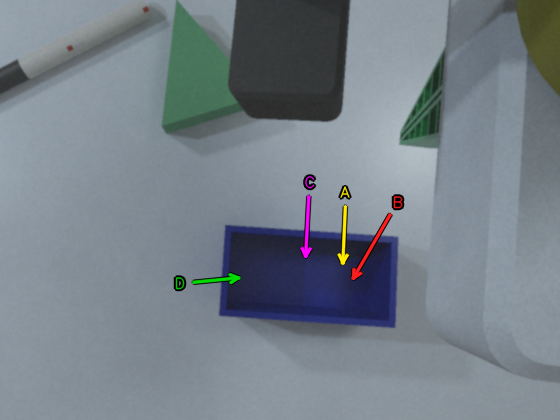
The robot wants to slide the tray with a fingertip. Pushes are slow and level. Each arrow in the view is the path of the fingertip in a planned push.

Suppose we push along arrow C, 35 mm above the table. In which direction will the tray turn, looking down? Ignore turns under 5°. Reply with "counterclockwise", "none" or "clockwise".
none
